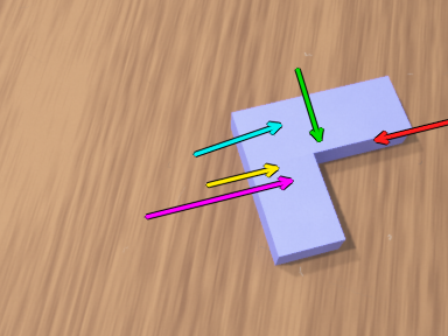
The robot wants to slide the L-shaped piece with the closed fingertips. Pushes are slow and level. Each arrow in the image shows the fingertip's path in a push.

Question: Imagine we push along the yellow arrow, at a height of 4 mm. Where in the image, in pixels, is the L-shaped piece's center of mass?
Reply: (310, 155)

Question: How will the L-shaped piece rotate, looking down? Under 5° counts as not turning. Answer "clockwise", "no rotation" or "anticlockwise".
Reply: no rotation
